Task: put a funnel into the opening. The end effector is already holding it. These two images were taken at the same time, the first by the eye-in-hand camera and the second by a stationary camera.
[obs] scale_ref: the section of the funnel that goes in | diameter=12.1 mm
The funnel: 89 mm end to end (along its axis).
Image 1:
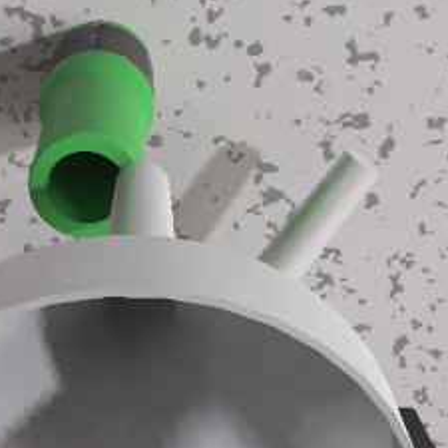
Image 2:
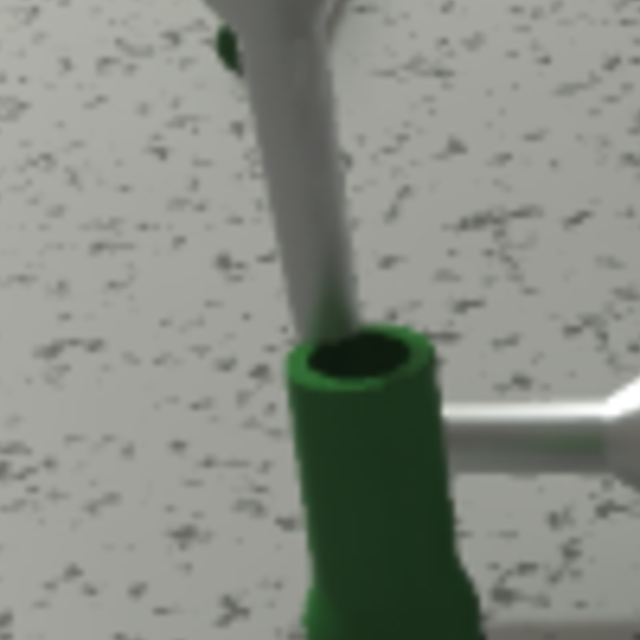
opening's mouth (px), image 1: [86, 187]
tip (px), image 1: [142, 185]
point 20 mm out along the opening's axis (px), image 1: [79, 238]
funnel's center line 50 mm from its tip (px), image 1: [137, 329]
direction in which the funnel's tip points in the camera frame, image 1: [0.00, -0.42, 0.91]
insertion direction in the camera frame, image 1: [-0.01, -0.45, 0.89]
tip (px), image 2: [328, 327]
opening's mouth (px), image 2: [359, 356]
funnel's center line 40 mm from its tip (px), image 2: [286, 65]
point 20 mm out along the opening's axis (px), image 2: [343, 224]
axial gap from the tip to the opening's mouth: 0.3 mm
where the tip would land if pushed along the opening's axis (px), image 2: [328, 329]
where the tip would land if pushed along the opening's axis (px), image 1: [142, 185]
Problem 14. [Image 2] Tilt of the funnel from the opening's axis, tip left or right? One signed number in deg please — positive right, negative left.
+2
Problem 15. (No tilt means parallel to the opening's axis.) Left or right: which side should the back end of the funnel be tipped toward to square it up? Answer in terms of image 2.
Right
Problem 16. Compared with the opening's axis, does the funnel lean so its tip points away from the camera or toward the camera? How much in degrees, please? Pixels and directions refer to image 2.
away, 1°
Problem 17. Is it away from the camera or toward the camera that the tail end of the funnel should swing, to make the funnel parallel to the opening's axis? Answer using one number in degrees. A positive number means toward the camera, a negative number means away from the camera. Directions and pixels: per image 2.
-1
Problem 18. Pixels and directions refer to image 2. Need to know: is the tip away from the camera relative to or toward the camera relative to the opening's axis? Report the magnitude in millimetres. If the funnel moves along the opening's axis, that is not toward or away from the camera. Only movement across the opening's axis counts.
away, 9.5 mm
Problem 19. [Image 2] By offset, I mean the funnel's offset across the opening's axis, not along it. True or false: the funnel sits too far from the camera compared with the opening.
True
